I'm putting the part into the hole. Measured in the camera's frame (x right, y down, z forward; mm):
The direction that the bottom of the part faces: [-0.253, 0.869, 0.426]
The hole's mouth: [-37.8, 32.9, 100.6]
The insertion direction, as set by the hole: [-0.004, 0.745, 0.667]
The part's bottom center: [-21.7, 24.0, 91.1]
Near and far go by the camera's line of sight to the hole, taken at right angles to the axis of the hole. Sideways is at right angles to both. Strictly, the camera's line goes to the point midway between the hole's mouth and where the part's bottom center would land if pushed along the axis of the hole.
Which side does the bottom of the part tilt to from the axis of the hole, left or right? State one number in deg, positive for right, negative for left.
-20
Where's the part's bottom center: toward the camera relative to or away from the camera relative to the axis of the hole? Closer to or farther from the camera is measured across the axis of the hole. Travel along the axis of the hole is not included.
toward
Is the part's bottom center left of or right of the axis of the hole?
right
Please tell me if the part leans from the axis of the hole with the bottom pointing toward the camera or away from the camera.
toward
